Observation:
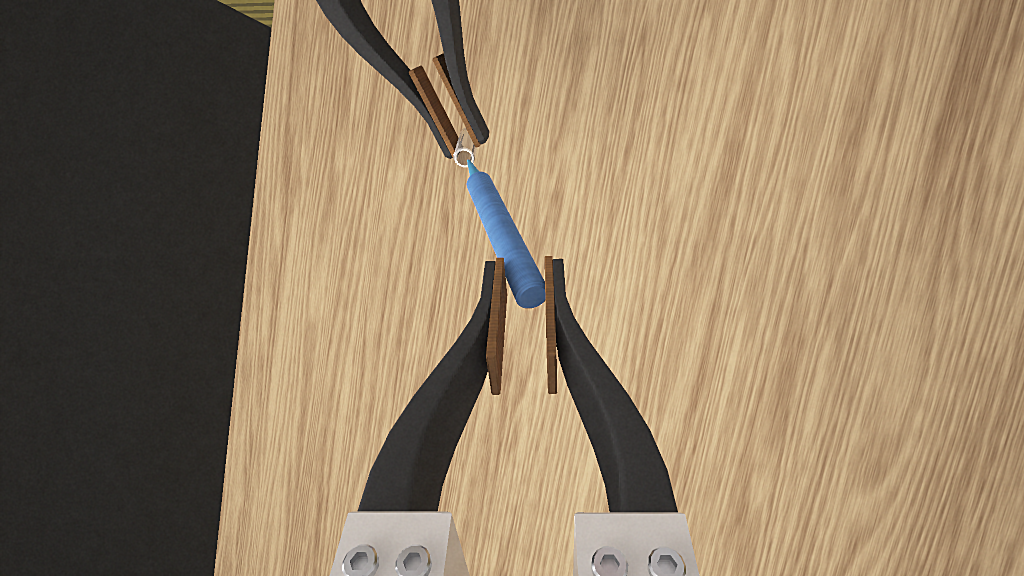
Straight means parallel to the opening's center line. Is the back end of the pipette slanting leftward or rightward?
It slants rightward.

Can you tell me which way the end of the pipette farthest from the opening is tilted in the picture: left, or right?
Right

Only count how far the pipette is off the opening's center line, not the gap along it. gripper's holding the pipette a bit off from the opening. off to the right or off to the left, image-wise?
to the right

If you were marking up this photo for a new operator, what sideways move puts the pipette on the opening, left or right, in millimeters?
Left, 2 mm

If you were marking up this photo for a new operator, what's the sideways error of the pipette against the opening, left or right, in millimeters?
Right, 2 mm

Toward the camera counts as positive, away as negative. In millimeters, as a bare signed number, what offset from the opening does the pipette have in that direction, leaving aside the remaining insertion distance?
3

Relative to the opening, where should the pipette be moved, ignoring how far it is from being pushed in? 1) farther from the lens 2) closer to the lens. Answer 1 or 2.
1

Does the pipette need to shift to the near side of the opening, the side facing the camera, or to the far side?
far
